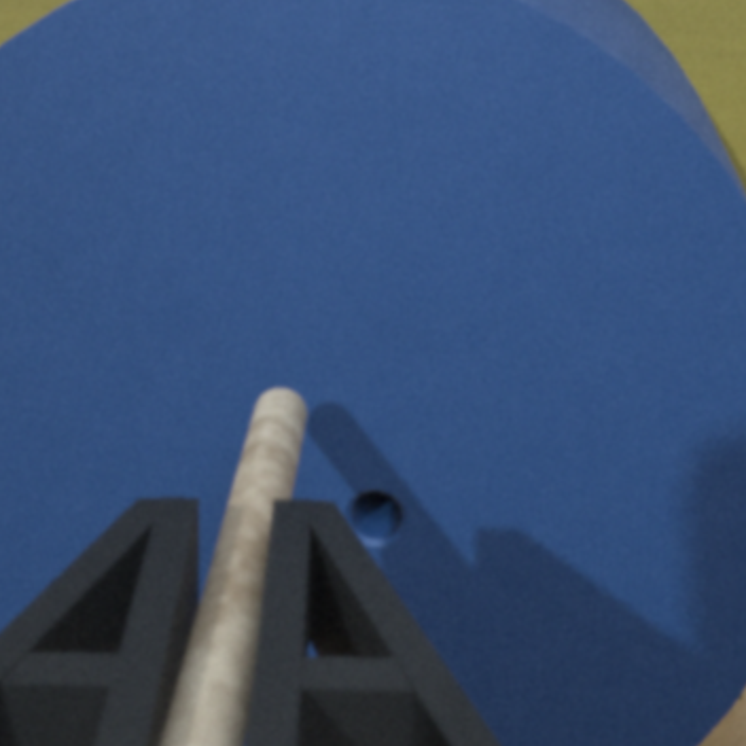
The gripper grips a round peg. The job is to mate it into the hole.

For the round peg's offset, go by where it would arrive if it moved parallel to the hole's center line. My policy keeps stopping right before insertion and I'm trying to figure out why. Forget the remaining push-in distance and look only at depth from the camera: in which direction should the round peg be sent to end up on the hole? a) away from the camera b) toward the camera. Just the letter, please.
a
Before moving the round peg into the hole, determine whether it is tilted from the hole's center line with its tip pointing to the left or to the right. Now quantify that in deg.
Left, 3°
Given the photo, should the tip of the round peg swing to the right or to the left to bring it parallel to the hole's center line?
Right
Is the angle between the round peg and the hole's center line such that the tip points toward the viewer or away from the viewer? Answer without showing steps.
Away
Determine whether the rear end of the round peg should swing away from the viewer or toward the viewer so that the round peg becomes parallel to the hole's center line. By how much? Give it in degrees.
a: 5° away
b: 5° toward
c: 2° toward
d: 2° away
a
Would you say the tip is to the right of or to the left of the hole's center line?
Left
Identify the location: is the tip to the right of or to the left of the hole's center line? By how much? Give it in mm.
Left, 9.7 mm
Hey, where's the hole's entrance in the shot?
(375, 518)
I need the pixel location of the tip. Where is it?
(280, 413)
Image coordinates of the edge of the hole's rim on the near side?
(382, 495)
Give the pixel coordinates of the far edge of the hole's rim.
(369, 541)
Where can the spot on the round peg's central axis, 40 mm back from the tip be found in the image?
(203, 740)
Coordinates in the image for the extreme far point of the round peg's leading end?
(274, 437)
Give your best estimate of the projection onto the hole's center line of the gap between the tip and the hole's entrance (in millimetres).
7.9 mm
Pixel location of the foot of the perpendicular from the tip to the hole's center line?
(365, 571)
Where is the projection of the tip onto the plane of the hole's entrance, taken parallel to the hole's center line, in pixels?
(296, 369)
